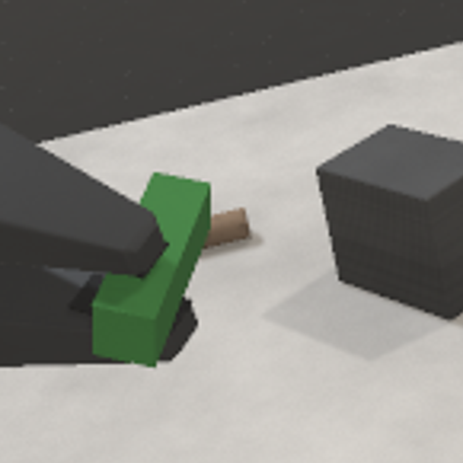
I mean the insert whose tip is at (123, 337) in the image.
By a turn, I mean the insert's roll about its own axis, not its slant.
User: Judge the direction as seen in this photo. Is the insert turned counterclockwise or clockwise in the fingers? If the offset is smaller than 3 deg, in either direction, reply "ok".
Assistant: clockwise

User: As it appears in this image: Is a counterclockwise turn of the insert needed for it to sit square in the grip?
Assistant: yes

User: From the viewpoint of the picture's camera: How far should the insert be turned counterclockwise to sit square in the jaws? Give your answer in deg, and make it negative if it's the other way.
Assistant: 17

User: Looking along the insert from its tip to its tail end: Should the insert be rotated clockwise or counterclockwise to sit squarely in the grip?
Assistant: counterclockwise

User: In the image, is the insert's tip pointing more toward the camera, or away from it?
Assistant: toward
